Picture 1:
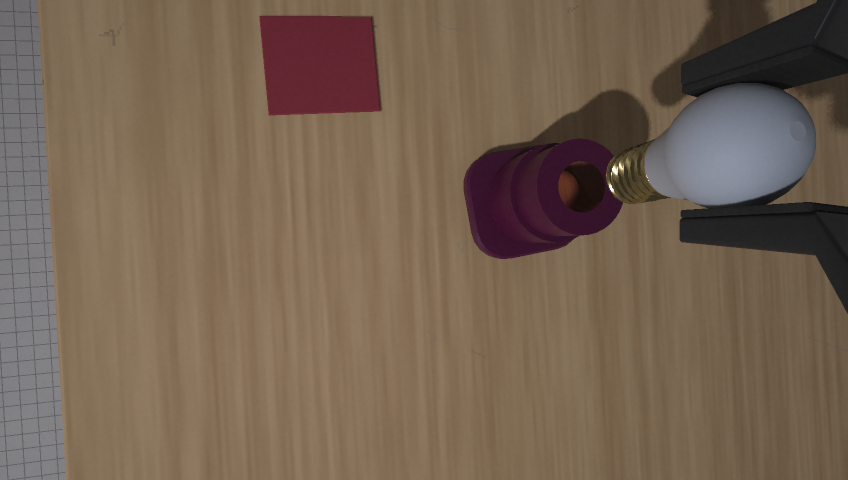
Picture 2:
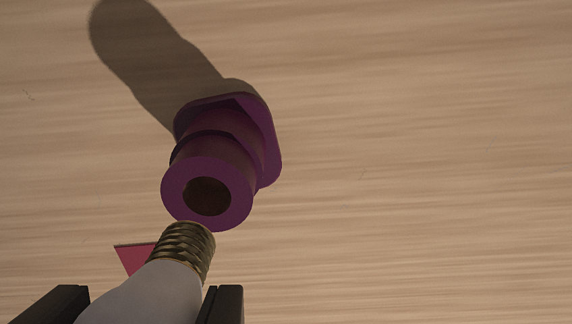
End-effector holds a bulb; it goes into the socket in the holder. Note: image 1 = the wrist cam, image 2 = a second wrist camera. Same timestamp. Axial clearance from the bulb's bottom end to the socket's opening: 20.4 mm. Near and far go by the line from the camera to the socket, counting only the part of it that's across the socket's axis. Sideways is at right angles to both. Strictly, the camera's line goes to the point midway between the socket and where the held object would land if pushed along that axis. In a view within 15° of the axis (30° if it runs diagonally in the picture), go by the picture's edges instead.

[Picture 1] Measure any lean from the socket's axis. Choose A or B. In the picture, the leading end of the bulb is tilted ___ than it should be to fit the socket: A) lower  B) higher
A
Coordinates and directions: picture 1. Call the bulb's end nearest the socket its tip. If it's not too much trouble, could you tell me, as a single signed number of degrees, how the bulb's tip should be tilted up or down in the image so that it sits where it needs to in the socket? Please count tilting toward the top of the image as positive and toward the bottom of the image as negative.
+1.8°
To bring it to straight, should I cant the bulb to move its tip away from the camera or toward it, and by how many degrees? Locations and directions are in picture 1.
Tip away from the camera, 2.6°
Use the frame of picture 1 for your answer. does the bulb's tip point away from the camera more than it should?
no
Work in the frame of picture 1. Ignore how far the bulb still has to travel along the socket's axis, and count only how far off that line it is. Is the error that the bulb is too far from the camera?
Yes
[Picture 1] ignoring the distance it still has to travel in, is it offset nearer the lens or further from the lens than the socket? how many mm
further from the lens, 1 mm
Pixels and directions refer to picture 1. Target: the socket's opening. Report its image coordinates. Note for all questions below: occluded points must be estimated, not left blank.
[581, 186]
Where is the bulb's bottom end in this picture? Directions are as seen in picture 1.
[628, 177]
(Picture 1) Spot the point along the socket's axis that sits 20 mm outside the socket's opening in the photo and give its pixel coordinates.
[625, 176]
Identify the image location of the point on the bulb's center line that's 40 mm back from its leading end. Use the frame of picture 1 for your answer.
[793, 132]
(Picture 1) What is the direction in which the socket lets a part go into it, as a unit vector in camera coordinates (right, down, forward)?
[-0.19, 0.01, 0.98]
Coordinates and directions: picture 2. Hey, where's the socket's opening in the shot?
[207, 197]
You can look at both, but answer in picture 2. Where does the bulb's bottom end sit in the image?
[190, 240]
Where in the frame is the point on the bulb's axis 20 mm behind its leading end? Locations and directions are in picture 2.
[158, 307]
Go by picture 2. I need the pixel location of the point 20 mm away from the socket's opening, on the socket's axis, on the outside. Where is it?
[190, 241]
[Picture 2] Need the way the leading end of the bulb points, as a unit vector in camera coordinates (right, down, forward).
[0.04, -0.46, 0.89]
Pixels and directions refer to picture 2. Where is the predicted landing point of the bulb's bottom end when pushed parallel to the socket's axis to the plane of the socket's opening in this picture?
[207, 195]
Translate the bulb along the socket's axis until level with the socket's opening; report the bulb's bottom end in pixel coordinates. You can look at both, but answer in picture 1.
[584, 187]
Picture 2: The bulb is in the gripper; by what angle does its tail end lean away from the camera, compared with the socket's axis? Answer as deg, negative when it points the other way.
-0.9
